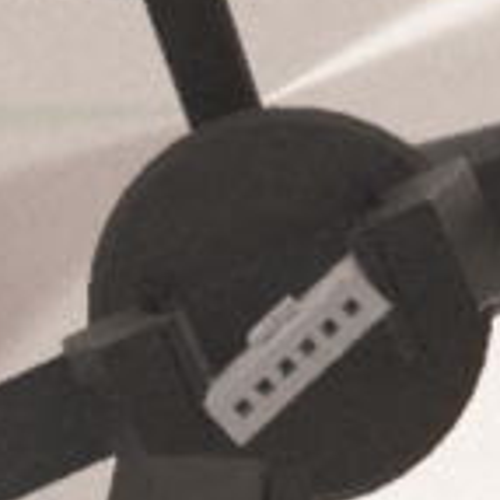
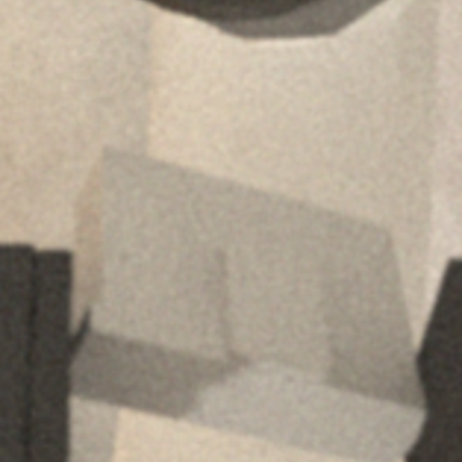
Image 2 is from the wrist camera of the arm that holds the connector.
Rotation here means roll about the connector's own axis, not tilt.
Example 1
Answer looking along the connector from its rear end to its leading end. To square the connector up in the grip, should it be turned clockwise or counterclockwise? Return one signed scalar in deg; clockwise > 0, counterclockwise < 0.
-18.6

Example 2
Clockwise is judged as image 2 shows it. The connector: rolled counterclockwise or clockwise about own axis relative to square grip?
clockwise

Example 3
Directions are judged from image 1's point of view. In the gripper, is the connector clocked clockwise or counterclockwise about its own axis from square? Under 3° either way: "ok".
counterclockwise

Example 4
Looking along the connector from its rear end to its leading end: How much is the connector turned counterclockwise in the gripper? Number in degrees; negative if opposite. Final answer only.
-18.6
